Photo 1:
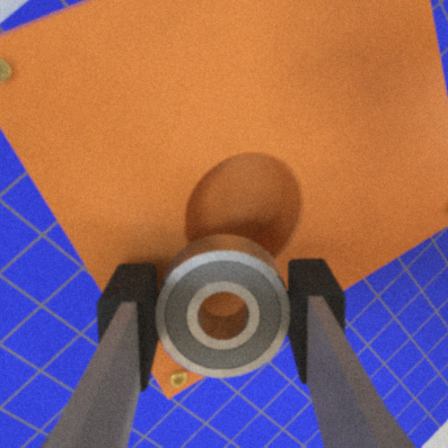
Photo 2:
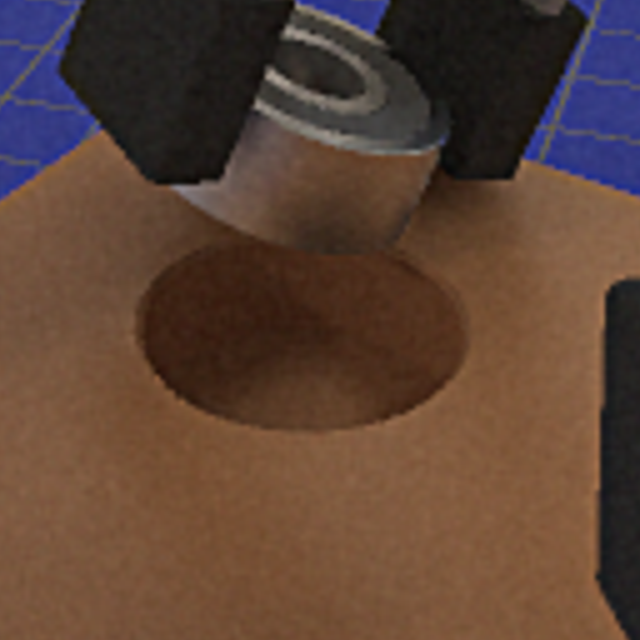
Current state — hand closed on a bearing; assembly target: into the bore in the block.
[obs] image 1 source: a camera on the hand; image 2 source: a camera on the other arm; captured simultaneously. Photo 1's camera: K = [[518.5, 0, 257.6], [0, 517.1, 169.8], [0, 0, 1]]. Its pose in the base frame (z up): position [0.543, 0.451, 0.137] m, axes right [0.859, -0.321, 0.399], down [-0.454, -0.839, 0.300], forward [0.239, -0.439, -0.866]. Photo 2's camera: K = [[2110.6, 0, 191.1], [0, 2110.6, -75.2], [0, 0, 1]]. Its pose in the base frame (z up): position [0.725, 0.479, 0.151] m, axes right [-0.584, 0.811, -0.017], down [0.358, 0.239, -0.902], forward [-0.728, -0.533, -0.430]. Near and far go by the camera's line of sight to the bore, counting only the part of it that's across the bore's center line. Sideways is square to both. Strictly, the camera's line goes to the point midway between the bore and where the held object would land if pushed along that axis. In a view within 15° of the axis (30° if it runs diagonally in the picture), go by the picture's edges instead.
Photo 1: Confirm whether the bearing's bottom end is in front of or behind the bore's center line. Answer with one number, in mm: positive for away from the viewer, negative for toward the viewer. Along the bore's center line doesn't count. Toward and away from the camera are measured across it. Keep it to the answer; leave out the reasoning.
10.8

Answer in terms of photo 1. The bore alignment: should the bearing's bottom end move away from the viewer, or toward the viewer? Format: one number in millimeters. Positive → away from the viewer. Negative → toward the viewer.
-10.8

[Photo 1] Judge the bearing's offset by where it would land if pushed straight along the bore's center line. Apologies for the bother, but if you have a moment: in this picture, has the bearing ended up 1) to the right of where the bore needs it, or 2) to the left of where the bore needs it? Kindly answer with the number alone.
2

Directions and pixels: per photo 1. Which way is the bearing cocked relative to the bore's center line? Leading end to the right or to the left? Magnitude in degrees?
Right, 11°

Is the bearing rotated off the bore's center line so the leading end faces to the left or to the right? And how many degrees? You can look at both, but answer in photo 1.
Right, 11°

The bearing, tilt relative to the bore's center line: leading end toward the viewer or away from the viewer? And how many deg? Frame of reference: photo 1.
Away, 19°

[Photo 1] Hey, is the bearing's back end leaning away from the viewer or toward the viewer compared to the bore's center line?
Toward

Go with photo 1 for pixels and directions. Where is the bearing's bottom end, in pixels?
[223, 293]

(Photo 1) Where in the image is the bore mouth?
[246, 214]

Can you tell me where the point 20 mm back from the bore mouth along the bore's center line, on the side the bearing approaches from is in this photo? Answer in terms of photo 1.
[278, 245]

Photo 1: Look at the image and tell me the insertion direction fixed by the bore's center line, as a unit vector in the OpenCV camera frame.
[-0.40, -0.30, 0.87]

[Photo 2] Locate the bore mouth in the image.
[302, 323]

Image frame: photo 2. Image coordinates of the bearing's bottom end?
[270, 166]

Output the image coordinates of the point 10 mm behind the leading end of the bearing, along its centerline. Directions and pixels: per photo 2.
[302, 93]

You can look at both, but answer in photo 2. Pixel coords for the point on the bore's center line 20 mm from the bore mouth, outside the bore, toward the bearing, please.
[303, 163]

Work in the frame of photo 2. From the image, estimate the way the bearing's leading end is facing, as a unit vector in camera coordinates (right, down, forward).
[-0.35, 0.87, 0.36]

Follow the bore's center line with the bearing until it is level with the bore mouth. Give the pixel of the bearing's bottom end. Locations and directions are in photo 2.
[270, 212]

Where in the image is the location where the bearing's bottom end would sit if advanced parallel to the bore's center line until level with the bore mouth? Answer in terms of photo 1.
[215, 282]
